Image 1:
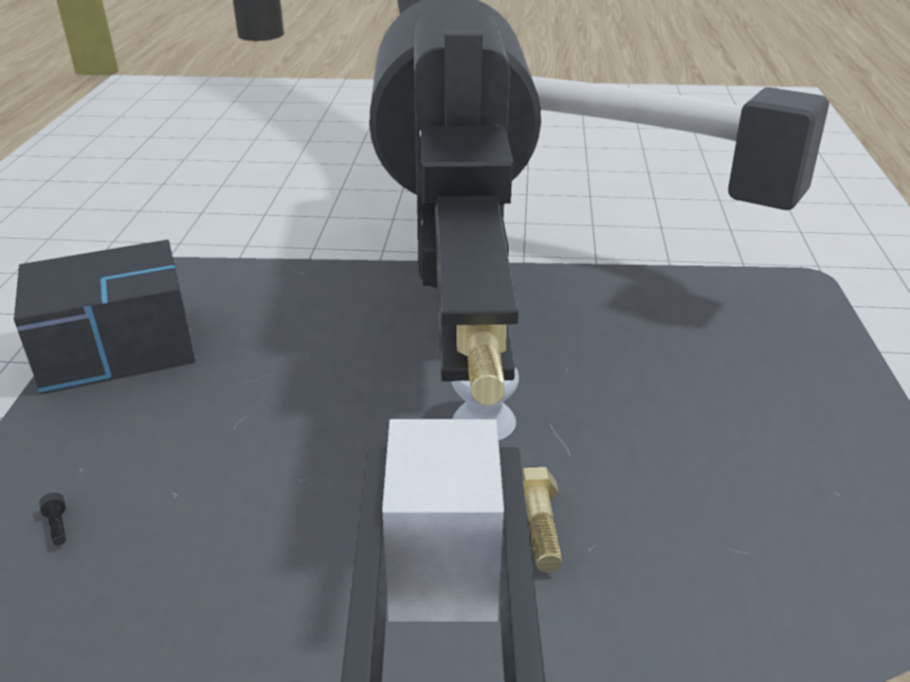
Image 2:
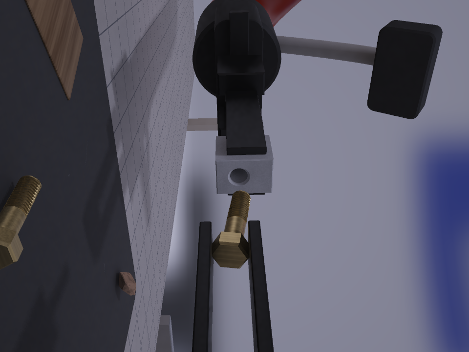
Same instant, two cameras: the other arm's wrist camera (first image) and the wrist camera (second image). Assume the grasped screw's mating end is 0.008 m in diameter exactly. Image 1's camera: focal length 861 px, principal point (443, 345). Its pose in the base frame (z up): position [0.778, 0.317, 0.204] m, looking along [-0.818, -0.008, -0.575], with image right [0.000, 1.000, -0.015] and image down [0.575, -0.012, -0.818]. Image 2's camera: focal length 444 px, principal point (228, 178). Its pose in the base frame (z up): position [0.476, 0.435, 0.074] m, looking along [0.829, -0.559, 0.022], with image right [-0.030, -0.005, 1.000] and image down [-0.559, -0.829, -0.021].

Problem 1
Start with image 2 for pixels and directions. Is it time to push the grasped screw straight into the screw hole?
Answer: No. Swing the grasped screw's rear end 9° right, pivoting on its leading end. Shift the grasped screw 1 mm left and 10 mm away from the camera. Then slide it straight in.
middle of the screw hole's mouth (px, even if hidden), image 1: (445, 482)
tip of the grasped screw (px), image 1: (487, 390)
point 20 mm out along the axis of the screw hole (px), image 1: (445, 419)
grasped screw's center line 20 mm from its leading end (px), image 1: (483, 353)
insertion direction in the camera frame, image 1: [0.00, 0.56, -0.83]
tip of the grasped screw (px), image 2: (241, 197)
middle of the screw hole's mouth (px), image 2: (238, 176)
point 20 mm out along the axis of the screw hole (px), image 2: (240, 201)
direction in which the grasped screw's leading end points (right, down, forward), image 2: [0.15, -0.56, 0.81]
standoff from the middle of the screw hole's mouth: 30 mm
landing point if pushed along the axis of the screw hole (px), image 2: (239, 159)
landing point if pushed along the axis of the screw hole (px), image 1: (494, 482)

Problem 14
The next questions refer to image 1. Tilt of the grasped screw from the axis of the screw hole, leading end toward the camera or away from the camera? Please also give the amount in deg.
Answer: toward, 9°

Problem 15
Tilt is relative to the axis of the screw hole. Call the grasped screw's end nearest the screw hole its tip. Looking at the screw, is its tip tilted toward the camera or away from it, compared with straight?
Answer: toward
